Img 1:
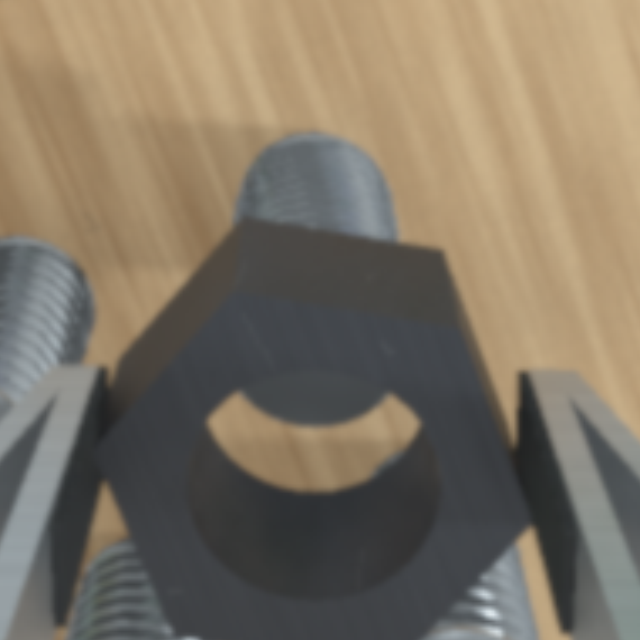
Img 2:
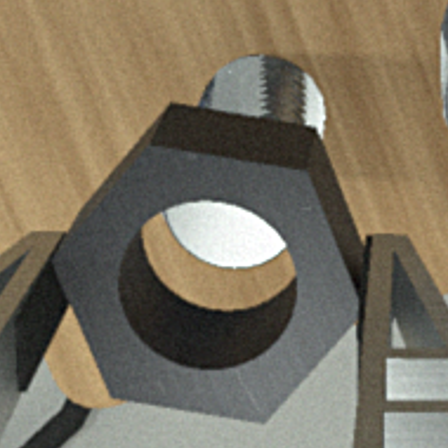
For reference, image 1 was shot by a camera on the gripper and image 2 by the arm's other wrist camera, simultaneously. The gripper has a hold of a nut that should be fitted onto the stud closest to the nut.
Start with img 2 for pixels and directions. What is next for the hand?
It's lined up and straight, so guide it straight on.
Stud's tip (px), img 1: [314, 343]
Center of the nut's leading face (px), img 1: [313, 389]
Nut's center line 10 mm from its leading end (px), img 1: [313, 459]
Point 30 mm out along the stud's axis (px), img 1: [315, 565]
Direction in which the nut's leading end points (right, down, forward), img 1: [0.03, -0.22, 0.97]
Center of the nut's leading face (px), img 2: [225, 232]
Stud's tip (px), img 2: [233, 202]
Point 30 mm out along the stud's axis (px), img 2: [193, 324]
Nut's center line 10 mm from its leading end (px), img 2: [212, 271]
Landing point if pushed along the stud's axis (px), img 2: [234, 204]
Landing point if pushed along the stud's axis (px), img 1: [313, 342]
